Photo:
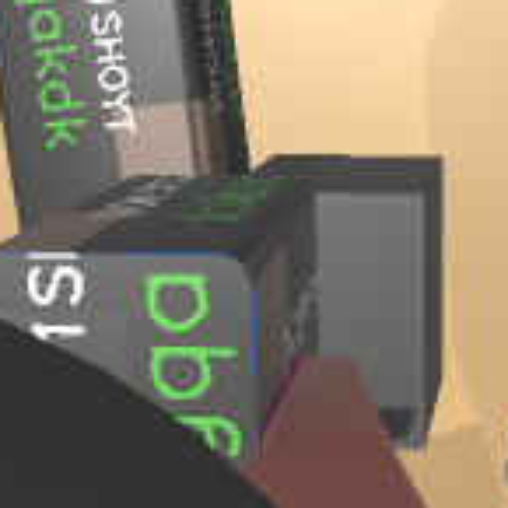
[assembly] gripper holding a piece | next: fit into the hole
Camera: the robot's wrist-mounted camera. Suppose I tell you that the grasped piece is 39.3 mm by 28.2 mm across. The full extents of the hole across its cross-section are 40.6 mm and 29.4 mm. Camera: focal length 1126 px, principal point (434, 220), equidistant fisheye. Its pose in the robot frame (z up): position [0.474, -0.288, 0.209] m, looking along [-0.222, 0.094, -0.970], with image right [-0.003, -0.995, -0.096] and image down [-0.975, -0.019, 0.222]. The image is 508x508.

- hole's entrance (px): (324, 324)
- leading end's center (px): (218, 314)
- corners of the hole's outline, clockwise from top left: (232, 201), (412, 204), (414, 441), (244, 433)
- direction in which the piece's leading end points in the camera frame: [0.00, -0.17, 0.99]
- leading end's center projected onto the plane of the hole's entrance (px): (265, 263)
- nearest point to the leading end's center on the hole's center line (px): (287, 384)
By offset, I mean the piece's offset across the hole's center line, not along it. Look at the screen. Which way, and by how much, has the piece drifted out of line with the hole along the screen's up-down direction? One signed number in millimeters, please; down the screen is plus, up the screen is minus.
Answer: -10.0 mm
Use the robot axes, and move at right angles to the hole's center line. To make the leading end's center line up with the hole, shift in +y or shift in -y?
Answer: -y
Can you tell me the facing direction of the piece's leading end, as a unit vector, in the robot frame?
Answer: [-0.05, 0.10, -0.99]
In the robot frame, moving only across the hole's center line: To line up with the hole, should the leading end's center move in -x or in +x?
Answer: -x
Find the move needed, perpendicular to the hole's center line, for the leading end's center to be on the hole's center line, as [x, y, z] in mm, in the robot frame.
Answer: [-10.0, -9.6, 0.0]
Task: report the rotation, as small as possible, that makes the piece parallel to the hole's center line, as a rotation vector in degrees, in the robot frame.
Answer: [-6, -3, 0]
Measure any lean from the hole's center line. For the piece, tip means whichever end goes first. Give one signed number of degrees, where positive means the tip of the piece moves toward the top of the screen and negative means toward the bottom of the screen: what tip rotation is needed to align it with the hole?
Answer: 3
